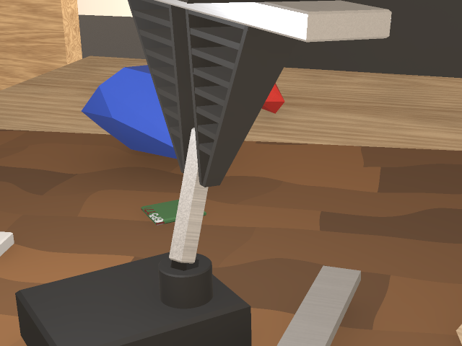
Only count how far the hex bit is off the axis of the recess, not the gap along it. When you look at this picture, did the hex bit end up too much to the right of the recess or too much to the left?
left
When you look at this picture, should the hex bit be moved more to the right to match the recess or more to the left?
right
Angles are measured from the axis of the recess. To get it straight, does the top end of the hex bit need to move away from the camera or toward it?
Toward
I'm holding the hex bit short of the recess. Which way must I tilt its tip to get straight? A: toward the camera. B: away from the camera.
B
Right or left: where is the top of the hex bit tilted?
right
